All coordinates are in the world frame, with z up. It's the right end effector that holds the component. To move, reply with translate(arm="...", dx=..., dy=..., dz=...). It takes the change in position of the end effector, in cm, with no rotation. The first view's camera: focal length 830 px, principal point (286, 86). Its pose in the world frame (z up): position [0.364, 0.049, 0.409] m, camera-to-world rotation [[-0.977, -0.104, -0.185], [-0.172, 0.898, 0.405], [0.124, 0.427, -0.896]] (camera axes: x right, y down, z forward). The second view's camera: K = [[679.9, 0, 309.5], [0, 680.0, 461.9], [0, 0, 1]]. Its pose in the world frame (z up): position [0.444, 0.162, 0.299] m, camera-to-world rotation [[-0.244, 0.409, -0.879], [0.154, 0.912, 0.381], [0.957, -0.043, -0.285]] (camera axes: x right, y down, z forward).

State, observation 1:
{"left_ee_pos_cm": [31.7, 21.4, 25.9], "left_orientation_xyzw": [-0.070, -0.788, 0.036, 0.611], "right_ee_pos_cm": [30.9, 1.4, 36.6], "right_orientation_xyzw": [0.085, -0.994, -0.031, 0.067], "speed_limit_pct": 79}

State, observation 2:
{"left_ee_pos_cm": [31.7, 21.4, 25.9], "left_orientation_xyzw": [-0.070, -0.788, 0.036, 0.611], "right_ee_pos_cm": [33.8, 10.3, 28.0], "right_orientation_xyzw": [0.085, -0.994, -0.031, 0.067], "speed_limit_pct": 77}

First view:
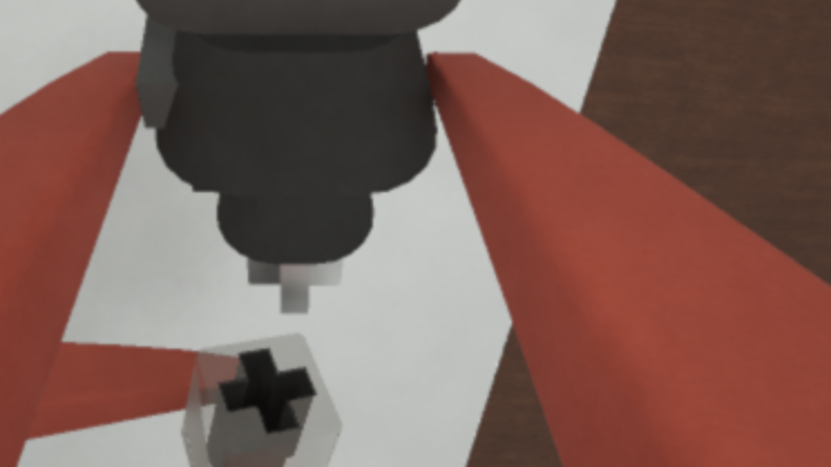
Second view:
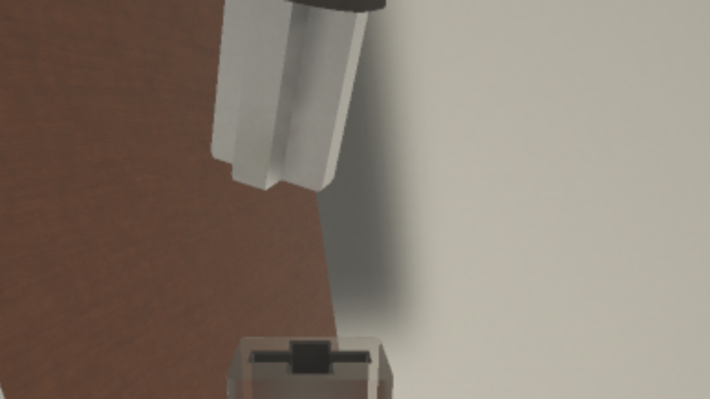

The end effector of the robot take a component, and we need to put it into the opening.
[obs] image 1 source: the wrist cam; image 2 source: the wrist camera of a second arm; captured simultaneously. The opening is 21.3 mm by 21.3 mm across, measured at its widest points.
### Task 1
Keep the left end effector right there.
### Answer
translate(arm="left", dx=0.0, dy=0.0, dz=0.0)
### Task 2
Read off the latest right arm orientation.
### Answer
[0.085, -0.994, -0.031, 0.067]
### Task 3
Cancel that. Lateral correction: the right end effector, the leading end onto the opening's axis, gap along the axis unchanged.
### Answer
translate(arm="right", dx=0.1, dy=0.1, dz=0.7)
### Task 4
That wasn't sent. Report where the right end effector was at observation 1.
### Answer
[30.9, 1.4, 36.6]
